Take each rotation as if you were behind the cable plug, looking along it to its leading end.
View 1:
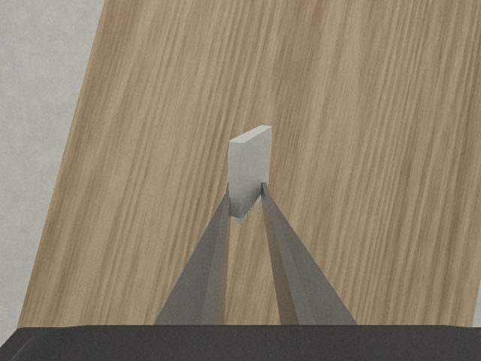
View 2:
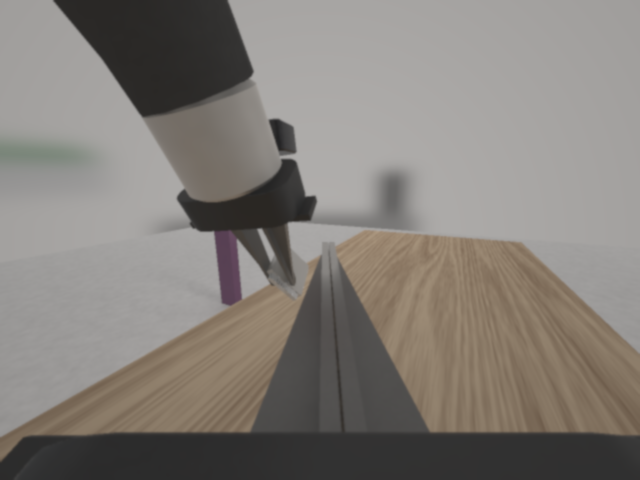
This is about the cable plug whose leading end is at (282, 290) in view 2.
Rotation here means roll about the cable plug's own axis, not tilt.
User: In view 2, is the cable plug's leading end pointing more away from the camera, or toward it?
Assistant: Toward

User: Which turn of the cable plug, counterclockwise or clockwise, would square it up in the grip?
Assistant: Counterclockwise
